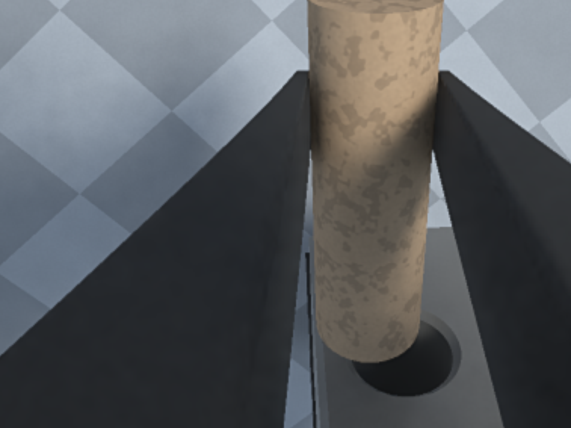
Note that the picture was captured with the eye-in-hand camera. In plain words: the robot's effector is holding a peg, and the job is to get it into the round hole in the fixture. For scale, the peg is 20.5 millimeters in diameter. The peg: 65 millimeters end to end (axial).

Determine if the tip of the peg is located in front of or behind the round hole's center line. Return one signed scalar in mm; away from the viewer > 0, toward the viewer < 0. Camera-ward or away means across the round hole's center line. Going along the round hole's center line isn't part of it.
-1.6
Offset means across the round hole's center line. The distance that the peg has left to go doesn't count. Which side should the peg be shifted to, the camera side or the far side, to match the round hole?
The far side, 1.6 mm.
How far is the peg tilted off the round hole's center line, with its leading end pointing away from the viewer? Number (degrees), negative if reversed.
+3
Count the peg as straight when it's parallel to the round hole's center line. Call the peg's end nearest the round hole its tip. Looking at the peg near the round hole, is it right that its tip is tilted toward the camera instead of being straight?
No
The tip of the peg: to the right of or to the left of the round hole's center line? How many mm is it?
Left, 7.0 mm
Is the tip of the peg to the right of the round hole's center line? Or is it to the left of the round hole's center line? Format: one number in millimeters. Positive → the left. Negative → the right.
+7.0
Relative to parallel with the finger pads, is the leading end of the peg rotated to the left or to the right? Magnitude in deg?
0°
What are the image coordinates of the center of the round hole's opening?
(401, 346)
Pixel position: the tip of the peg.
(367, 318)
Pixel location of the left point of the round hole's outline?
(350, 343)
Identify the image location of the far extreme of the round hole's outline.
(401, 310)
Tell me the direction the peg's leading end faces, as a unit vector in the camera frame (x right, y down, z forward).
[0.00, 0.91, 0.41]
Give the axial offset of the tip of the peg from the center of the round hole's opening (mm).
8.3 mm
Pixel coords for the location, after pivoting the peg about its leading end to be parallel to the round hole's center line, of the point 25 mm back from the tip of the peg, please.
(368, 210)
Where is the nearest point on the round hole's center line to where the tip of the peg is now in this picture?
(402, 314)
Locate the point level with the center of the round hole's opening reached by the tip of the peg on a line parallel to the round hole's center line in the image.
(367, 350)
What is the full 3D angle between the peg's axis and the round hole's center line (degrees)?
3°
